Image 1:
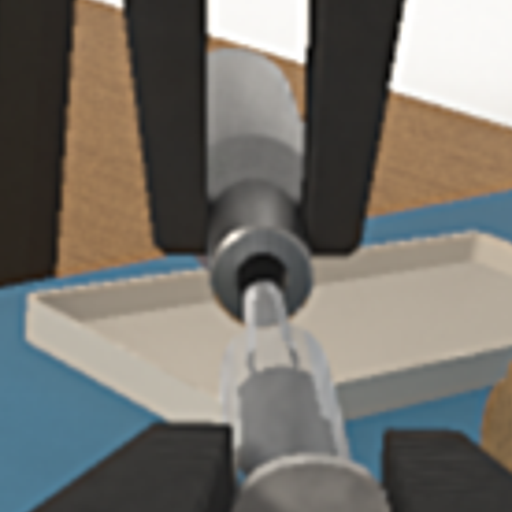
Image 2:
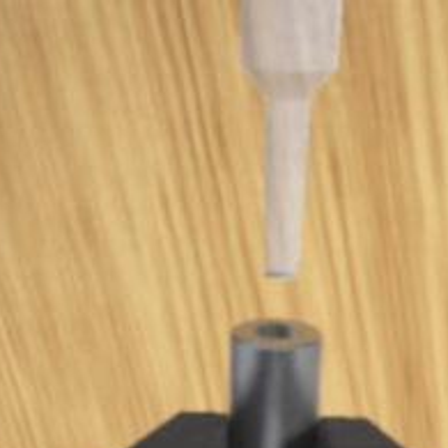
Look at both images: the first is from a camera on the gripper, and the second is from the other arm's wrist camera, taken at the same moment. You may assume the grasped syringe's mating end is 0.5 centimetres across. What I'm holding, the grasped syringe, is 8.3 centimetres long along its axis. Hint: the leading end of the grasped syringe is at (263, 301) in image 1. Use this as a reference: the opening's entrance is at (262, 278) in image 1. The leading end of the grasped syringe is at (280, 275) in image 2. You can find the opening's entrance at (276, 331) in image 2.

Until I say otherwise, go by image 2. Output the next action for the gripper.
It's lined up and straight, so push it straight in.
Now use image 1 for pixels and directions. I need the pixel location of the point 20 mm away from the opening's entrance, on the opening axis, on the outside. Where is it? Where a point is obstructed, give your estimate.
(272, 339)
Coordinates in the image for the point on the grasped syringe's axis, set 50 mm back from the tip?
(293, 496)
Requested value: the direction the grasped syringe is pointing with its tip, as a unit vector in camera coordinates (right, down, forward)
[-0.08, -0.51, 0.85]
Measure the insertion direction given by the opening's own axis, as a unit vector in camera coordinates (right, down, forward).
[-0.08, -0.51, 0.85]
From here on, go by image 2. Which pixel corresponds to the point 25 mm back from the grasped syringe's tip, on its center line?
(289, 38)
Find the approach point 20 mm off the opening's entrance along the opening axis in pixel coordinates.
(283, 156)
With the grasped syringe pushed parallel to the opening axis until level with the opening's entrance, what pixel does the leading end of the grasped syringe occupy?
(278, 330)
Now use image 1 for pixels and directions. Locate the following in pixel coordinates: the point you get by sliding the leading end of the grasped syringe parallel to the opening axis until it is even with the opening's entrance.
(260, 282)
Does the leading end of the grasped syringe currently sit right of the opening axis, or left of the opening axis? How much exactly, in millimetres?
0 mm
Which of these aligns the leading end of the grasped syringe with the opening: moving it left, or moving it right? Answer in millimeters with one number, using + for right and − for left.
0
